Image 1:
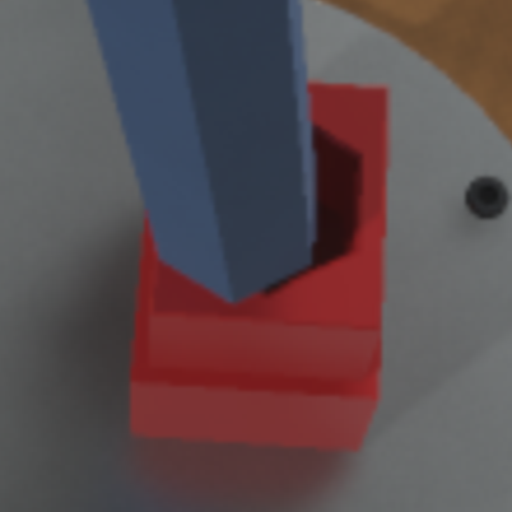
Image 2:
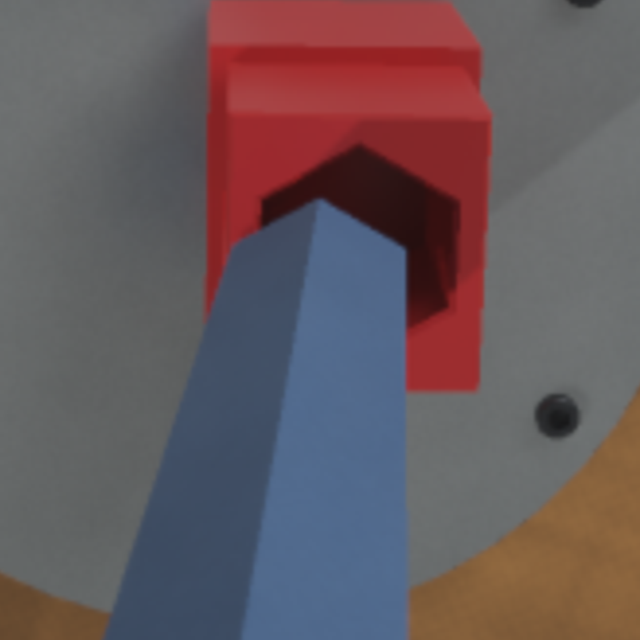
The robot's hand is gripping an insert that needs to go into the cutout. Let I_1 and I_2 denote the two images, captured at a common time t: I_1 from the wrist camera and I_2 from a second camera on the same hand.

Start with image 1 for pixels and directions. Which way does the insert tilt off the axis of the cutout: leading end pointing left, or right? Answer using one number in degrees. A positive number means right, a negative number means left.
+6
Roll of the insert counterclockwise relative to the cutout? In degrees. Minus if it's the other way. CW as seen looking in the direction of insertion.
+1
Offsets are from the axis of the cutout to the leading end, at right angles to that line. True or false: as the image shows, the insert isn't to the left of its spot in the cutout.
False
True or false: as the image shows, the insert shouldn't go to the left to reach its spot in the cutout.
True
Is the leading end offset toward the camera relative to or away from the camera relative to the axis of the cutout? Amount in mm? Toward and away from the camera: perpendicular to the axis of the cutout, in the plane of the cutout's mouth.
3.6 mm toward
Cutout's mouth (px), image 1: (272, 196)
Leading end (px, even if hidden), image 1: (238, 221)
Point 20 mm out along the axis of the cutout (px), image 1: (282, 134)
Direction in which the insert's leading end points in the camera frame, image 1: [0.04, 0.48, 0.88]
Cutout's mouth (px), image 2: (356, 256)
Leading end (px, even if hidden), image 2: (318, 292)
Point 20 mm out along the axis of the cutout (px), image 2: (372, 328)
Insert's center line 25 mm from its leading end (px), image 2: (304, 383)
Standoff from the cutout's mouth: 1.0 mm
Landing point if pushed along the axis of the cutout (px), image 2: (317, 289)
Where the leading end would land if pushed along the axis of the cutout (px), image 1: (238, 224)
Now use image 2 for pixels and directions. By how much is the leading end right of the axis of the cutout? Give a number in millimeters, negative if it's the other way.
-4.2
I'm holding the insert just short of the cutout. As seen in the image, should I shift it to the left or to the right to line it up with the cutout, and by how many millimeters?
To the right, 4.2 mm
